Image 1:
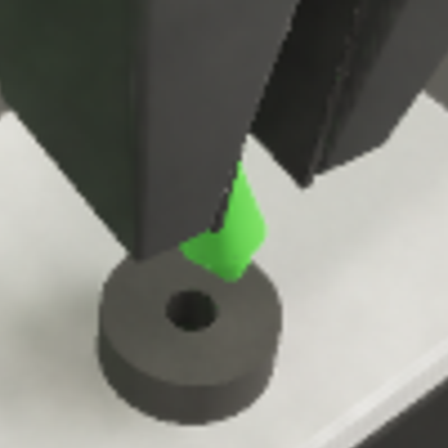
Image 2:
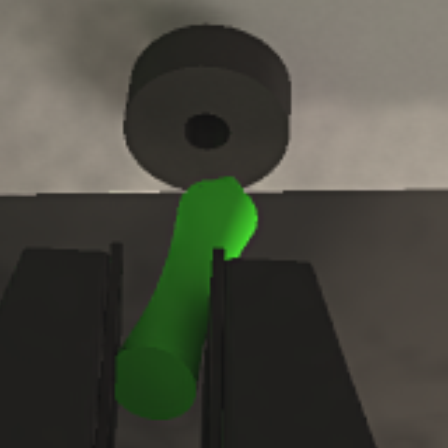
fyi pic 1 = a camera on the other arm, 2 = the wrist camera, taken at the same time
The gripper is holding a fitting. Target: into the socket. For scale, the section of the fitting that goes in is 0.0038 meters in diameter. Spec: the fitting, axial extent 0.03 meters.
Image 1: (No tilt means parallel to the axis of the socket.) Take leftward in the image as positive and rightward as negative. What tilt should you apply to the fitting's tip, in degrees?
14°
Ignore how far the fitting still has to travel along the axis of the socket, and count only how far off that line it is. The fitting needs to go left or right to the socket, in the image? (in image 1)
Left
